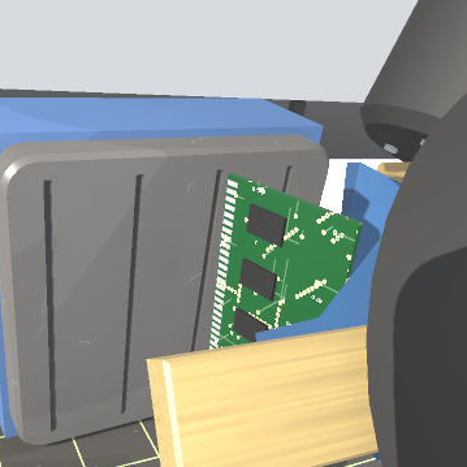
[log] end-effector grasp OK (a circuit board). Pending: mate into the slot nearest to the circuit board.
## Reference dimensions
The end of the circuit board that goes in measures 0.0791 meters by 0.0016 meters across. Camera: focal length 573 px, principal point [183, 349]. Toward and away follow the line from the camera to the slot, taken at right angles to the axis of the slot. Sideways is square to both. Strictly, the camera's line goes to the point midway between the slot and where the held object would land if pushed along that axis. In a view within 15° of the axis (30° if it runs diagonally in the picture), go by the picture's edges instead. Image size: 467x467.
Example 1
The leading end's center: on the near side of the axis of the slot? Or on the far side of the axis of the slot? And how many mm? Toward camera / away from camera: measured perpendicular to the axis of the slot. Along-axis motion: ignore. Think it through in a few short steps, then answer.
Leading end at [214, 314], slot at [201, 298]
Gap along the axis ≈ 13.7 mm
Pushed straight in, it lands at [191, 290]
Its miss has a component of 12.5 px to the near side
Scale that way ≈ 2.43 px/mm
Offset = 12.5 / 2.43 = 5.1 mm
Answer: 5.1 mm to the near side
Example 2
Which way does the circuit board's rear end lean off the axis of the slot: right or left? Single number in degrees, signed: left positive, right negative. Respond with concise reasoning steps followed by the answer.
Leading end at [214, 314]
10 mm back along its center line: [237, 329]
If it were straight, that would be at [232, 332]
The difference has a component of 6.2 px right
At about 3.7 px/mm, that's 6.2 / 3.7 = 1.7 mm
Its rear end leans asin(1.7 / 10) = 10° that way, so its leading end points left
Answer: -10
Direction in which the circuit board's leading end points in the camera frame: [-0.60, -0.46, 0.65]
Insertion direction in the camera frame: [-0.46, -0.55, 0.69]
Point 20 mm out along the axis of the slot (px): [235, 333]
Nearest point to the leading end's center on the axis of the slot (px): [223, 321]
